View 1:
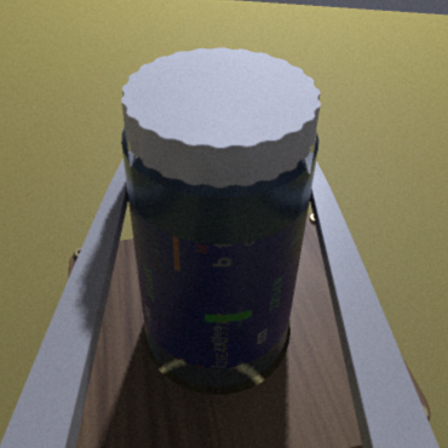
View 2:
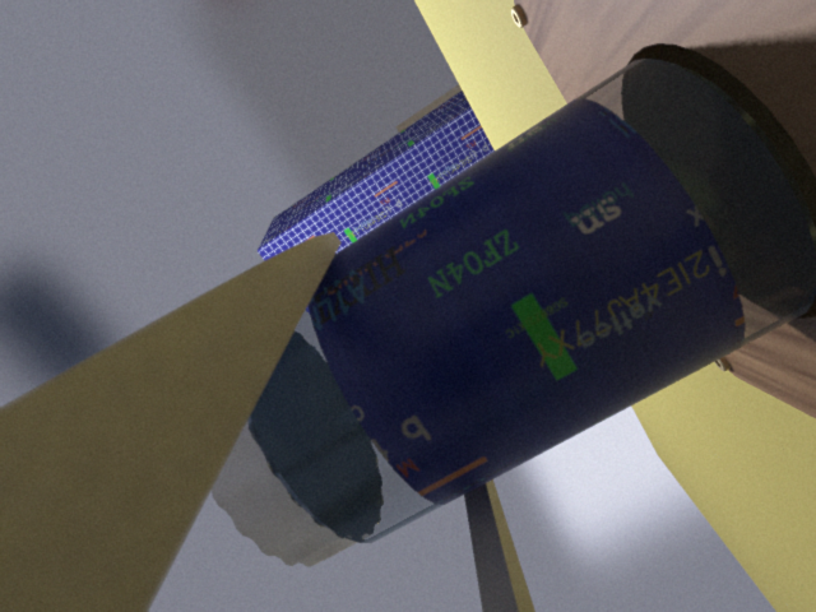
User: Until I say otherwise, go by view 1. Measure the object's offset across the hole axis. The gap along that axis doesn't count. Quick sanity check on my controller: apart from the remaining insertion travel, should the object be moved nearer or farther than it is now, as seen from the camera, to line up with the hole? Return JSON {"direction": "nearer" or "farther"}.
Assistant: {"direction": "nearer"}
